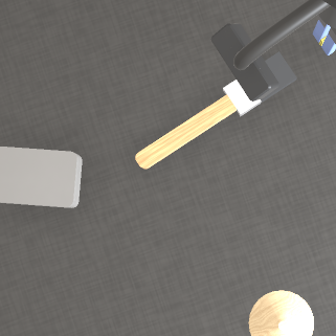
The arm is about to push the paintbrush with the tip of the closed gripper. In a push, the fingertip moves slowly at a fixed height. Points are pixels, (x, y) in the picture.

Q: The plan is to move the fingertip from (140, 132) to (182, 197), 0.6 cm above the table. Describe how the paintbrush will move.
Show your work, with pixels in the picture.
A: In the picture, it goes mostly down.
The center of mass is at (224, 107).
The push's line passes left of the center of mass.
Pushing down, left of the center of mass, turns it counterclockwise.
Answer: It slides, and turns counterclockwise by about 35° (seen from above).
